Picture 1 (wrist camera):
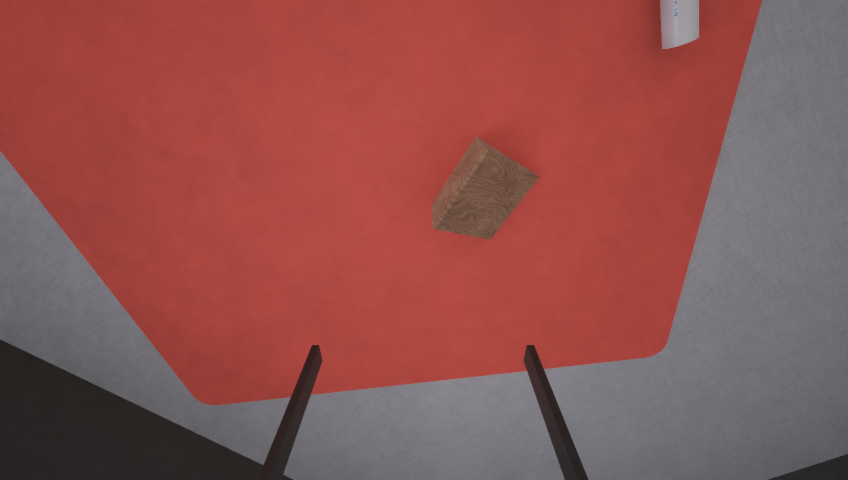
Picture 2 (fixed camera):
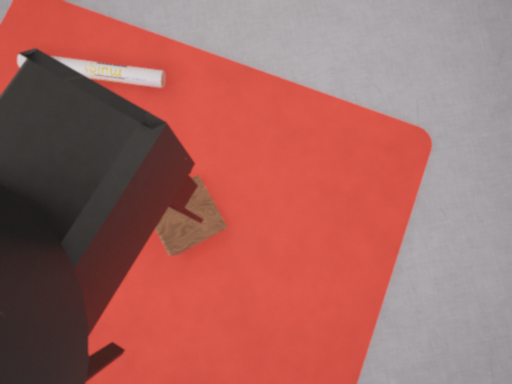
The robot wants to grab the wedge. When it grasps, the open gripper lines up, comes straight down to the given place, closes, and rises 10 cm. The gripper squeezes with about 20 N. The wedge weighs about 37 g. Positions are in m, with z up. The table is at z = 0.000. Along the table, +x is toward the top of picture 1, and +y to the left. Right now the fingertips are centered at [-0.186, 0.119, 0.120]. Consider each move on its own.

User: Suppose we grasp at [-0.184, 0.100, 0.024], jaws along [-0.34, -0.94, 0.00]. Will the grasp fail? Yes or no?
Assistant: Yes

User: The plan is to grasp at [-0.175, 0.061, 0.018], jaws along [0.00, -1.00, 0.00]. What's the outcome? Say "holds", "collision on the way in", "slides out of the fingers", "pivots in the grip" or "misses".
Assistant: collision on the way in

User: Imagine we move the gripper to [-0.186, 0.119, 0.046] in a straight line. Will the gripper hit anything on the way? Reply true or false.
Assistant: false
